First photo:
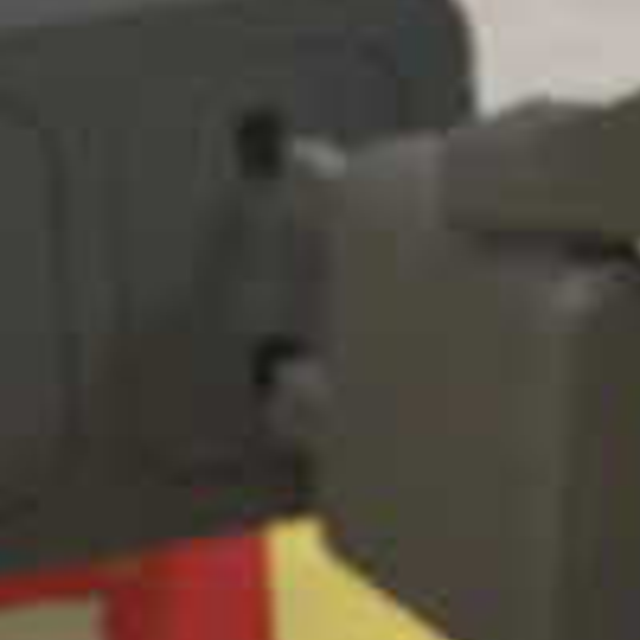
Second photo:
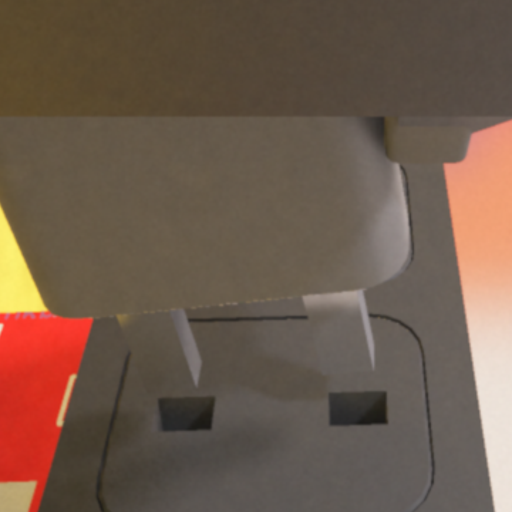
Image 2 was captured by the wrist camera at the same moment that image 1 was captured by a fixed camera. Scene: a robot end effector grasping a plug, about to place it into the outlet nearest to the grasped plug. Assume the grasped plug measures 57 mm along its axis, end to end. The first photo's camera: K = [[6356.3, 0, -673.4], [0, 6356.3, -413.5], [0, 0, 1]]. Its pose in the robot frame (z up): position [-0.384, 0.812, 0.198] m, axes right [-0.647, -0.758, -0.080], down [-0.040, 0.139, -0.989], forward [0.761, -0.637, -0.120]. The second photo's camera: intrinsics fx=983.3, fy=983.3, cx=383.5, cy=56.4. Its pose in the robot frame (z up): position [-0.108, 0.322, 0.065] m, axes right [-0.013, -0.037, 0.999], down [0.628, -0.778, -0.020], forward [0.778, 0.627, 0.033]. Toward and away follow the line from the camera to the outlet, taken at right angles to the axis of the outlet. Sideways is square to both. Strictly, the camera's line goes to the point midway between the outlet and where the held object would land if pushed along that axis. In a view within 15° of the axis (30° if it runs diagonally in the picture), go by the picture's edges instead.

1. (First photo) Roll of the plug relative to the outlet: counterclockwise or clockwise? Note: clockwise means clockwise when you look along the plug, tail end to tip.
clockwise
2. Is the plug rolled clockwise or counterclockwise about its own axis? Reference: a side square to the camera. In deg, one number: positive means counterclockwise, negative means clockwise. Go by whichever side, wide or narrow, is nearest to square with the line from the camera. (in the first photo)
36
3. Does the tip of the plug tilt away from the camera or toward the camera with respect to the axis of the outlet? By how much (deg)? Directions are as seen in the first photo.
toward, 3°
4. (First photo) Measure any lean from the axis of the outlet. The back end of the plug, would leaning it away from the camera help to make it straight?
No
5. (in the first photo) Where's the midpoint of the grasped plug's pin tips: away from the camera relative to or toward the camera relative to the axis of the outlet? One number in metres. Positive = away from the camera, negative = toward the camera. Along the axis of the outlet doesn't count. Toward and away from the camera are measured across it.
-0.0005
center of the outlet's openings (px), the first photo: (269, 262)
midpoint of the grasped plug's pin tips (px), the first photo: (294, 284)
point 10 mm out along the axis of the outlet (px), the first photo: (322, 281)
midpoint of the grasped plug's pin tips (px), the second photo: (261, 371)
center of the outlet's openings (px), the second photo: (271, 410)
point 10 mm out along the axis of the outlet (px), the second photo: (266, 356)
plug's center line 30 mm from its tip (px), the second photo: (205, 182)
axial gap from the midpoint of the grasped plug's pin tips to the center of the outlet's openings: 0.0063 m
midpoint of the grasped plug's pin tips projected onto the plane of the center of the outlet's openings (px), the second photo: (265, 405)
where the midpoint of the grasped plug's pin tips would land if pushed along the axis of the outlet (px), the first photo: (261, 272)
